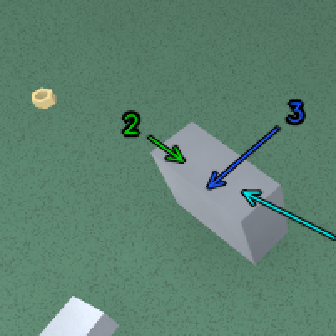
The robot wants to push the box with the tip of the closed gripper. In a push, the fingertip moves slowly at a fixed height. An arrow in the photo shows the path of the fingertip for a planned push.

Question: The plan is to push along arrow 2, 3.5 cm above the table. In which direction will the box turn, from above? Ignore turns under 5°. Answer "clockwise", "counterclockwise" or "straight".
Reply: straight
